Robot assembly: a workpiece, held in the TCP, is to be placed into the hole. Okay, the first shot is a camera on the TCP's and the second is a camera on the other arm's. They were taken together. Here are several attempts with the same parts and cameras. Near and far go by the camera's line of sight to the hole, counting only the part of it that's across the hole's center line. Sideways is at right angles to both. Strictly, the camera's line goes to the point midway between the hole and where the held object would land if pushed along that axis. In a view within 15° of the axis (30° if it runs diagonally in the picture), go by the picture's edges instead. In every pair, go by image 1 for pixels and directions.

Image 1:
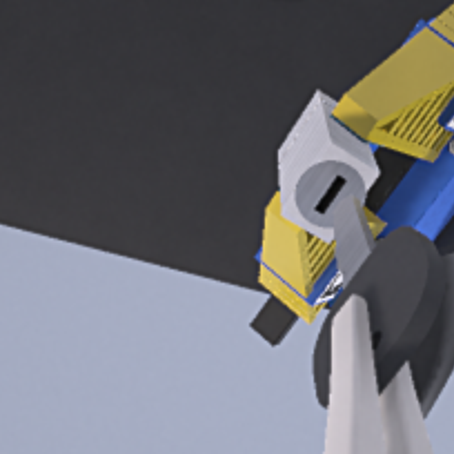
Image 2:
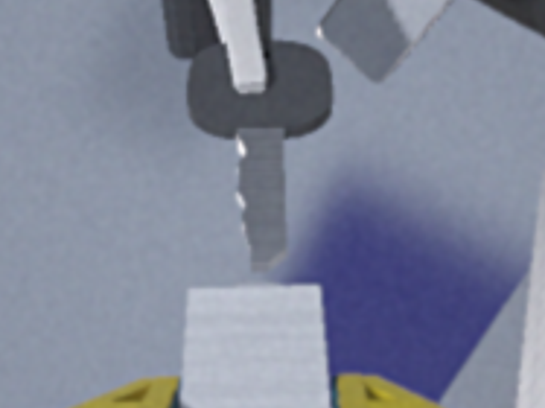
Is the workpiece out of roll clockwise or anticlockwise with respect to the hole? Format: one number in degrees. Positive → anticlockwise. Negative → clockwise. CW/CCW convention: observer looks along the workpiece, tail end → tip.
0

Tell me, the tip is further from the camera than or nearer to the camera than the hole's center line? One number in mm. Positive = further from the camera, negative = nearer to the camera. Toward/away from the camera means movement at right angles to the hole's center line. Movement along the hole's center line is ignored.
+0.5

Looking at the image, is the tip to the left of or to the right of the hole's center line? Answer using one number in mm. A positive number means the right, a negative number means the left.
+1.4

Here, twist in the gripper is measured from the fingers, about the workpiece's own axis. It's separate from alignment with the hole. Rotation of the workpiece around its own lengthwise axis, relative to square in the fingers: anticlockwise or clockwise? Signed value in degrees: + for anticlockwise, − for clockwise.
0

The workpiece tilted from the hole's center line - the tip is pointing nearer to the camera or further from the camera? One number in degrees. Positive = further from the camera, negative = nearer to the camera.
0
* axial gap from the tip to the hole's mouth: 7.7 mm

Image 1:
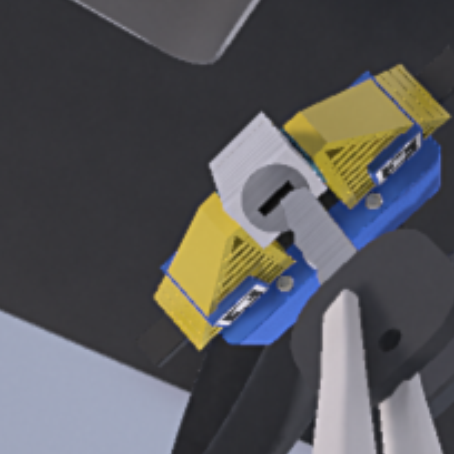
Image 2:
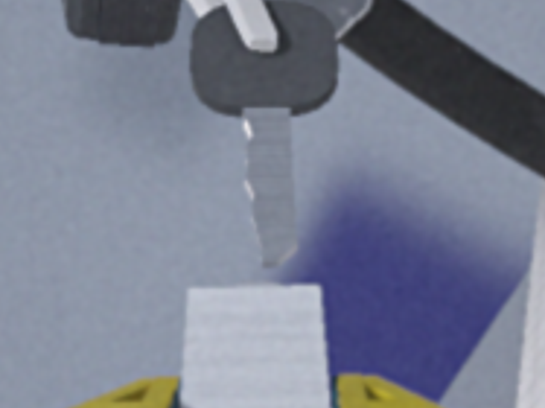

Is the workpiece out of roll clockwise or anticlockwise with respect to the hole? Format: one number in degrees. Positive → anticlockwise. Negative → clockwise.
0

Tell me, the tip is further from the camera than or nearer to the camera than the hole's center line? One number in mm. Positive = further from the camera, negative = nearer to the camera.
-1.8

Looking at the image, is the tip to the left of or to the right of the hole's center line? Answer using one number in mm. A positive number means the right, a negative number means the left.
+2.0

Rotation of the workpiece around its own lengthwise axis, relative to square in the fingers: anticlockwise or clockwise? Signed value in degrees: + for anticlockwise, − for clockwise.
-15

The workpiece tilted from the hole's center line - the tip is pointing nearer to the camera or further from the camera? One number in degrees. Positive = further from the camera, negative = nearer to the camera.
-11
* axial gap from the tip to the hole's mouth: 10.7 mm

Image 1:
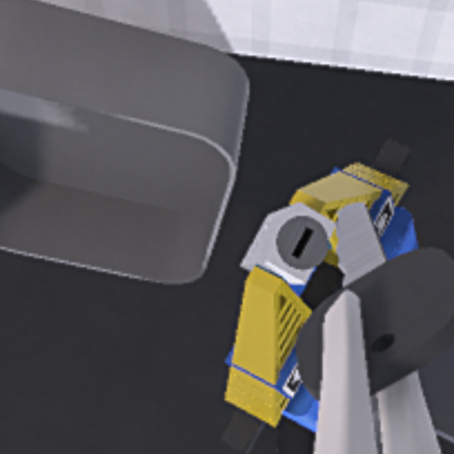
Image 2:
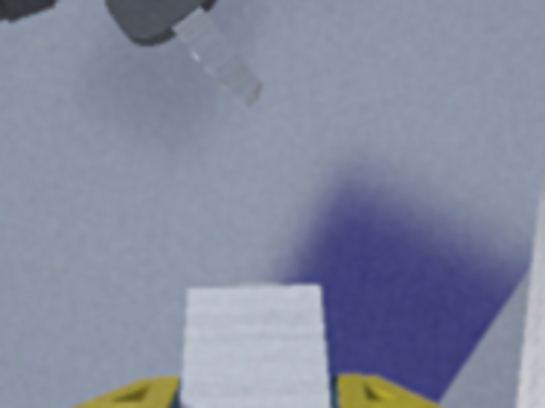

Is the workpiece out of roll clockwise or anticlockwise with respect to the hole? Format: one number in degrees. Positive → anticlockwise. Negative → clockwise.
-24

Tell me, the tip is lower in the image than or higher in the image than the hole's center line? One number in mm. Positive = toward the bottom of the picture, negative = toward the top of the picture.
-2.9

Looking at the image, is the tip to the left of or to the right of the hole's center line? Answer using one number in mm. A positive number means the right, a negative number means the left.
-6.5

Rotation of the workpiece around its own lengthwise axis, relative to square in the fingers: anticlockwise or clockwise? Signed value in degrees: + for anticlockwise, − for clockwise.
-24

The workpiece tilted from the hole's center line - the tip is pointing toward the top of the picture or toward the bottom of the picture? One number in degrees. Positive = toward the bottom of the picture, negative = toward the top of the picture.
-26
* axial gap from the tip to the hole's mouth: 61.5 mm

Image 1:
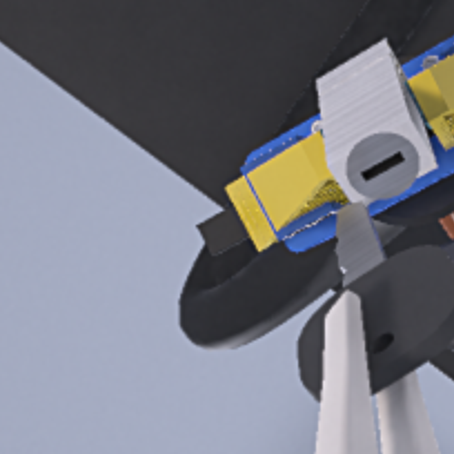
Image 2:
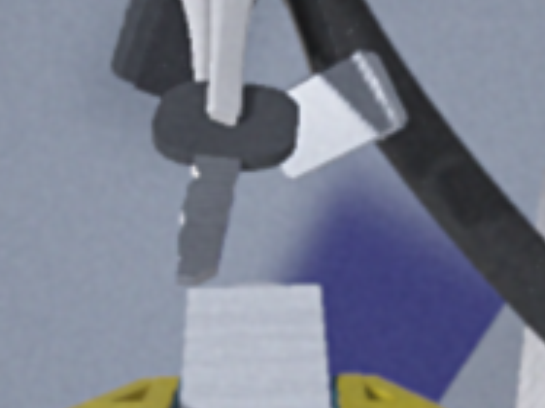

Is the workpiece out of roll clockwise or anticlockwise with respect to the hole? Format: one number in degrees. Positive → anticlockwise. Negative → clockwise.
+3

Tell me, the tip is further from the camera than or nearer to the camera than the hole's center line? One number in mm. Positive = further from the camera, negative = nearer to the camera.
+5.7

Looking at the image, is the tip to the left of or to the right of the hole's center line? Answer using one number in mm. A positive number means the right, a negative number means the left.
-8.9

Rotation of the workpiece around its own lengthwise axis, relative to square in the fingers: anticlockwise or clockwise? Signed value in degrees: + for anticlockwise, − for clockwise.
-22

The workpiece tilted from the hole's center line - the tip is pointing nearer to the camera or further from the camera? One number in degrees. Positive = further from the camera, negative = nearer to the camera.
+9
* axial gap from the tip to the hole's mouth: 4.5 mm

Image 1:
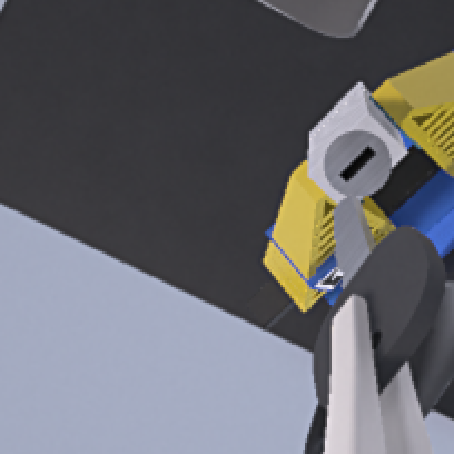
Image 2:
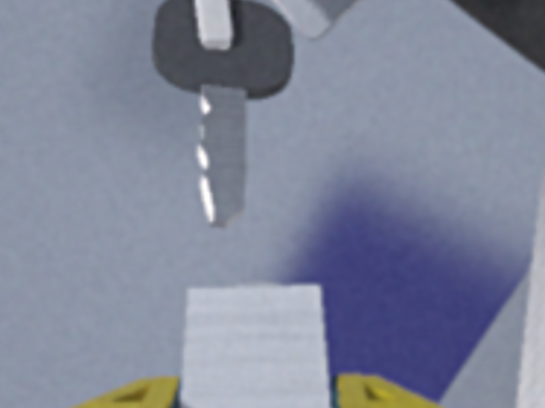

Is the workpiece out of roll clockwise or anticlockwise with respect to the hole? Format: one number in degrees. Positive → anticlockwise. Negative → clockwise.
+11

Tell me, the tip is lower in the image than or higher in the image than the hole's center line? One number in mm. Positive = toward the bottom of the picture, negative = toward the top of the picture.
+4.4

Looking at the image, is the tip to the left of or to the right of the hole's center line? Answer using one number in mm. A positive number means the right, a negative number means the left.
-3.9

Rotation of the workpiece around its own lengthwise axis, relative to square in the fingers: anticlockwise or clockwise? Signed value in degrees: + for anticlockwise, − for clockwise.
0

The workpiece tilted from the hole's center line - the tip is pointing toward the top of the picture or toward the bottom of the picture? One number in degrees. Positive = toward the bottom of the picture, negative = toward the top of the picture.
-4
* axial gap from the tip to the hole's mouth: 18.4 mm
